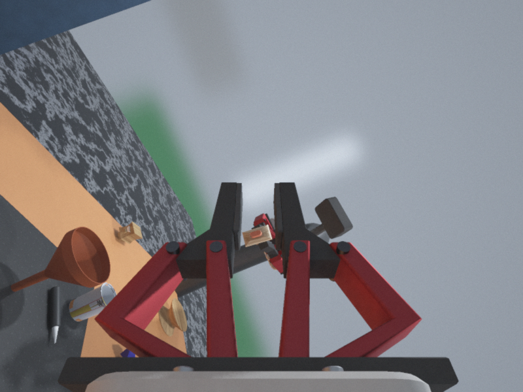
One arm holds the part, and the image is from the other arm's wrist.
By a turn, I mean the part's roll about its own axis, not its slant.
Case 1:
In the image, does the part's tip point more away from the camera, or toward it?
toward
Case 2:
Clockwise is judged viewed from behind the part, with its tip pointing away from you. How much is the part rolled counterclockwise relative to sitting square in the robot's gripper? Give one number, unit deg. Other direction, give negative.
9
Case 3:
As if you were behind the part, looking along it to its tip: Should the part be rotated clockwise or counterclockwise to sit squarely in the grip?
clockwise
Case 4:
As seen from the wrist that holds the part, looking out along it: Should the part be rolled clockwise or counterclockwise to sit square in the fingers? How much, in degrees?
clockwise, 9°
